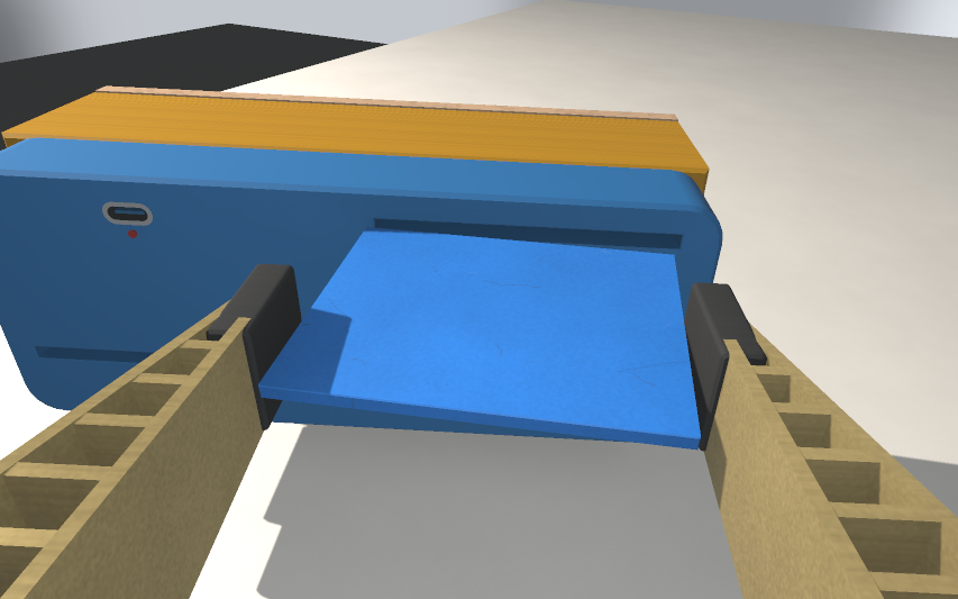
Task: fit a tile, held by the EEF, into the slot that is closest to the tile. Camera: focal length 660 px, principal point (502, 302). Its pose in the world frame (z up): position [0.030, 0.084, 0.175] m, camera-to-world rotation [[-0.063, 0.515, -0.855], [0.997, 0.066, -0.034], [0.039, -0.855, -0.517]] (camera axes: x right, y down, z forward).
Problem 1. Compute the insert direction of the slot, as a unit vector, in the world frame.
[-1.00, -0.02, 0.00]

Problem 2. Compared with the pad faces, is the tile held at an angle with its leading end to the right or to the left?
right

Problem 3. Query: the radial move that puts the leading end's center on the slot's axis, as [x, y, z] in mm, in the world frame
[-0.1, 2.4, 1.0]

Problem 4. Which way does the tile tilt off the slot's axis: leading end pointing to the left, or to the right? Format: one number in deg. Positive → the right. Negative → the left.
6

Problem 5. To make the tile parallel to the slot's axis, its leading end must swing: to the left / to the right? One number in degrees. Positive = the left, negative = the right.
6

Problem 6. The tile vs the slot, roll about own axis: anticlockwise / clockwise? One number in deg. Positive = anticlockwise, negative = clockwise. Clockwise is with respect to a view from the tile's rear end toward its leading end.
1

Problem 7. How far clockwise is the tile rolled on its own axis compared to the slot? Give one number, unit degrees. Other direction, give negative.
-1

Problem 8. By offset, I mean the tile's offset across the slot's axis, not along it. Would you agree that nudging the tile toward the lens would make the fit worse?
No

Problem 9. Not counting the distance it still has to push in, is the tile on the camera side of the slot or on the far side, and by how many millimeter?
On the far side, 0.9 mm.

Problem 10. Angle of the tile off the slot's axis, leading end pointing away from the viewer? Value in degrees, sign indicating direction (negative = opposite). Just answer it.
-3

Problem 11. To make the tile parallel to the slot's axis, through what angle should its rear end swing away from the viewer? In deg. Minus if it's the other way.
-3

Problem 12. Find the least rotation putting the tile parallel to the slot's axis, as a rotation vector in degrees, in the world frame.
[0, -3, 6]

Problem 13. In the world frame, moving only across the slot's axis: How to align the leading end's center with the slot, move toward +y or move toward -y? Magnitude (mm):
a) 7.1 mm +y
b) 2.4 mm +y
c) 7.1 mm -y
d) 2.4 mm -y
b

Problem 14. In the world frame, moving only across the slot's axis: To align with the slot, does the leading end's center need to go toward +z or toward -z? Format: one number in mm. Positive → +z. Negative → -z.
1.0

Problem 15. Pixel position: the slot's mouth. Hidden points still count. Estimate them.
(527, 234)

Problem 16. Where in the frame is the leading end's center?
(516, 245)

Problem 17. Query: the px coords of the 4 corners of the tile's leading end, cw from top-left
(368, 226), (672, 254), (670, 264), (369, 237)

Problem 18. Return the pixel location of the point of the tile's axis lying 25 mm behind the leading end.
(499, 308)

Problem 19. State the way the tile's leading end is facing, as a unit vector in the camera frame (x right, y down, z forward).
[0.14, -0.55, 0.82]

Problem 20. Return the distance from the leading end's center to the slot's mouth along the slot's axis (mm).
3.7

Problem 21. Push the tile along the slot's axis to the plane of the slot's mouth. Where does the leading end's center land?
(516, 238)

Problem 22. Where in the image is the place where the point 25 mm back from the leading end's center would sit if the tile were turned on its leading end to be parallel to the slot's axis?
(513, 304)
